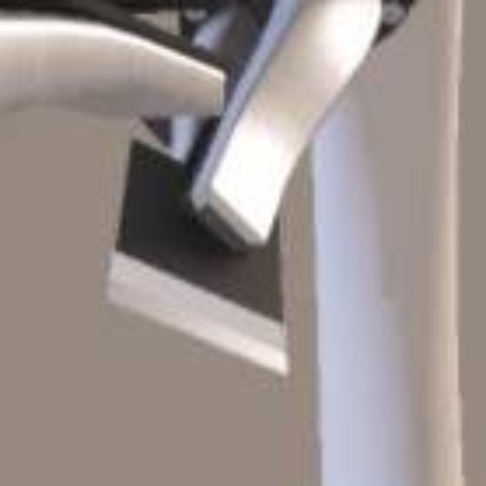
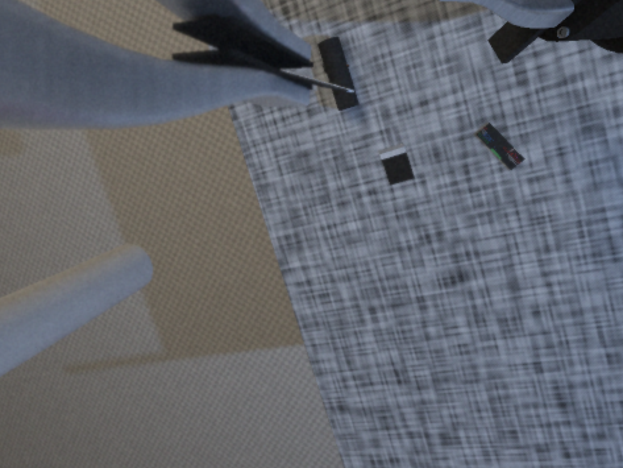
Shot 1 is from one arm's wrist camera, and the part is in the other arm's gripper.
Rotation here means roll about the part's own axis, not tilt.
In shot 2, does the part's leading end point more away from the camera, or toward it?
away
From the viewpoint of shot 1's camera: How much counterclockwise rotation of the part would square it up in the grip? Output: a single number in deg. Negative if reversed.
-16
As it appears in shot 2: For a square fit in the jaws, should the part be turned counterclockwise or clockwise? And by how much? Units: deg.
counterclockwise, 16°
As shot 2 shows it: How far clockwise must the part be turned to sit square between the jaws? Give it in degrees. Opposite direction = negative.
-16
